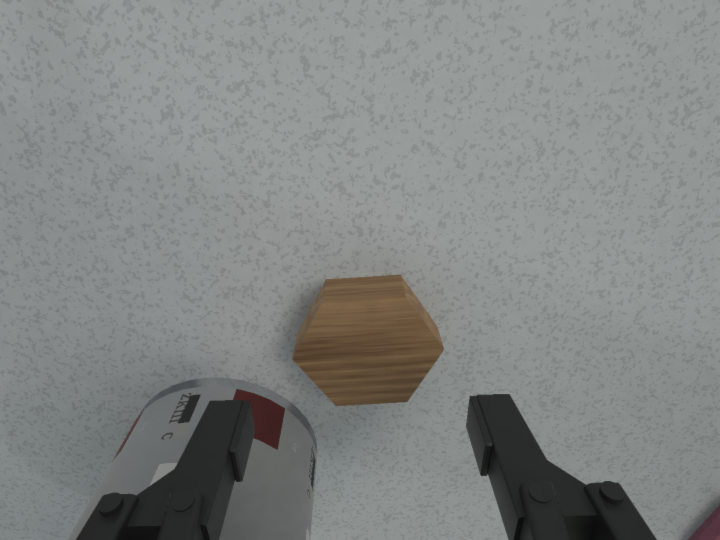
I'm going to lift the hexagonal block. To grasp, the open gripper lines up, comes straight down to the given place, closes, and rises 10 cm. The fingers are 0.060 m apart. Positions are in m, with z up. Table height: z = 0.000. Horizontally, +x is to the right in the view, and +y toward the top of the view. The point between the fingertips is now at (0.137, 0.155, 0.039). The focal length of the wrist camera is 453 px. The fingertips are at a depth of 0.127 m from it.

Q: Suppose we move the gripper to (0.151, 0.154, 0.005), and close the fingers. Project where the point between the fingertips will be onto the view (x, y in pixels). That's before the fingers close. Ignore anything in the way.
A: (397, 341)

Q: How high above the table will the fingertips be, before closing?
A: 0.005 m

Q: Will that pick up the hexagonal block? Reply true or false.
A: false
